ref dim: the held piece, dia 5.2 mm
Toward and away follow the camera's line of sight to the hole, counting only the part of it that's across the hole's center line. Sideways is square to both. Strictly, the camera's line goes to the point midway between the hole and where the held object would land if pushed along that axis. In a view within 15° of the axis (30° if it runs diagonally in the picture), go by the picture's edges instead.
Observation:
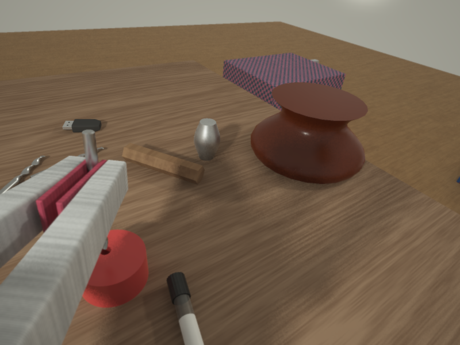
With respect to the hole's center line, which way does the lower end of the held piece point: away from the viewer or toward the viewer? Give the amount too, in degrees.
8° toward
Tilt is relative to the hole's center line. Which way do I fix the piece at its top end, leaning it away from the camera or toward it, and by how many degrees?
Toward the camera, 8°
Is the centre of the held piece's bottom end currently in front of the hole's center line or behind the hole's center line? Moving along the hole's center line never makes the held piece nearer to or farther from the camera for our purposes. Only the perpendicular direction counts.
In front
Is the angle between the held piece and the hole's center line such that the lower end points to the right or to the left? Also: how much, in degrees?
4° left
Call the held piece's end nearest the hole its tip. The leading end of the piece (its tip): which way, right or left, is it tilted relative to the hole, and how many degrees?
Left, 4°
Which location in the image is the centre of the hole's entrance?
[105, 250]
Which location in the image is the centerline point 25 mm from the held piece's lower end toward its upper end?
[98, 207]
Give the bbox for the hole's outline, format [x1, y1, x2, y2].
[99, 246, 111, 254]
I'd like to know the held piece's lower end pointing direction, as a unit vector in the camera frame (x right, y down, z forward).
[-0.09, 0.89, 0.45]
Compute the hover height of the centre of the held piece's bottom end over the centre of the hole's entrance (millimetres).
10.4
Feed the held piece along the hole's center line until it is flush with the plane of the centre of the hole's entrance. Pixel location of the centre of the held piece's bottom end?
[106, 259]
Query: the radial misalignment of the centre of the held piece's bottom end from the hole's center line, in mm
6.4
